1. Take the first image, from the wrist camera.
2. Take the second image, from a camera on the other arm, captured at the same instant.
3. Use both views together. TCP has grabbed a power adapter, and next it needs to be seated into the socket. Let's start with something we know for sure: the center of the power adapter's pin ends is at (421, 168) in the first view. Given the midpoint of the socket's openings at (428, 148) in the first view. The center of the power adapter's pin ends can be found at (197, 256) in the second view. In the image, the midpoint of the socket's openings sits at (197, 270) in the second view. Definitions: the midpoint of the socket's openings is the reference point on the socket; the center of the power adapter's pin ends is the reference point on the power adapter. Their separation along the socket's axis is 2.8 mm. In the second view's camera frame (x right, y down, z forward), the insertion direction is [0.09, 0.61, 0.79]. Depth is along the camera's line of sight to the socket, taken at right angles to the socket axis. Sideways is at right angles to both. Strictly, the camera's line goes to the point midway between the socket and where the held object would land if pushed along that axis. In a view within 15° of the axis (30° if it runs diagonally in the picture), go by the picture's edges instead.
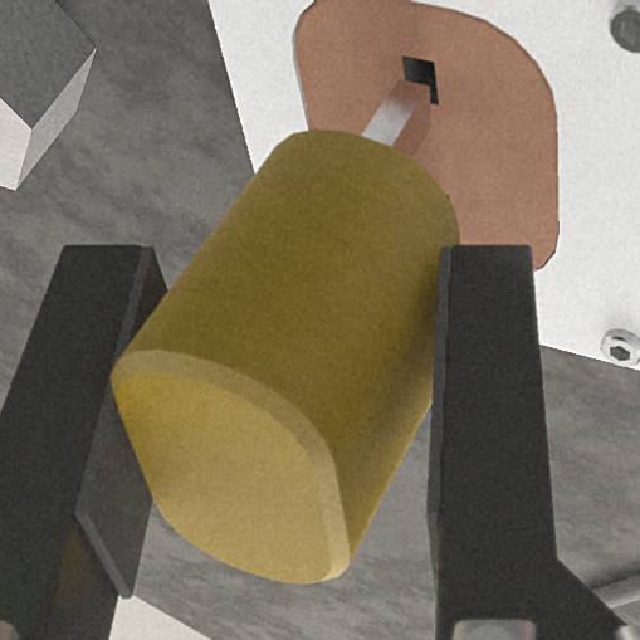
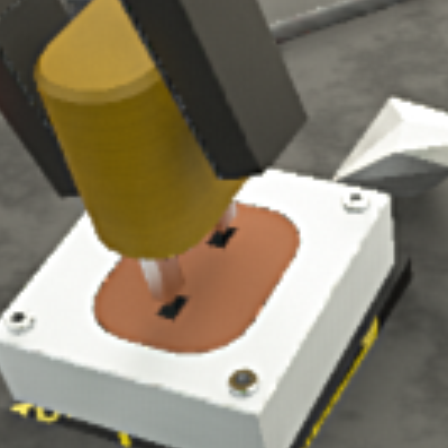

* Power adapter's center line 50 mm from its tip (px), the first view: (243, 463)
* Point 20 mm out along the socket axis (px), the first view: (364, 251)
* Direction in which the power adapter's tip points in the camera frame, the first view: [0.33, -0.72, 0.61]
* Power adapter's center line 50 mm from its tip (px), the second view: (132, 43)
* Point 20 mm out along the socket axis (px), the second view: (178, 194)
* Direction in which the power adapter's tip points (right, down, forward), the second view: [0.12, 0.60, 0.79]
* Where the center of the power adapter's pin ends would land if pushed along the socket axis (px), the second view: (200, 267)
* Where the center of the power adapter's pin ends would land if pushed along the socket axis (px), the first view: (429, 155)
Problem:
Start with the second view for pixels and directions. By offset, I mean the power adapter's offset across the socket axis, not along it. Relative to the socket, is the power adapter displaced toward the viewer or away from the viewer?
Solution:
Away from the viewer
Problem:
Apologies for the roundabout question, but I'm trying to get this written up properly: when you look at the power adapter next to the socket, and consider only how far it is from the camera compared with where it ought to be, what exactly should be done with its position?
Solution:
Move it closer to the camera
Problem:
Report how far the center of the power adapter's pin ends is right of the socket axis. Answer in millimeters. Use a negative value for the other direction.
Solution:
+0.6
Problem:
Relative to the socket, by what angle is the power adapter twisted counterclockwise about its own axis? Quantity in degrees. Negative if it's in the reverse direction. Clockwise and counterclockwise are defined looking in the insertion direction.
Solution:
-2
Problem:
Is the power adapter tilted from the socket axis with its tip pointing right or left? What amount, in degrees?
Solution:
Right, 2°
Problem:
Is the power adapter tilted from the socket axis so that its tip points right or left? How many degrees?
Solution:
Right, 2°
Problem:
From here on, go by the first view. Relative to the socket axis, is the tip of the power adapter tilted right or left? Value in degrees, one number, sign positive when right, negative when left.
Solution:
-1
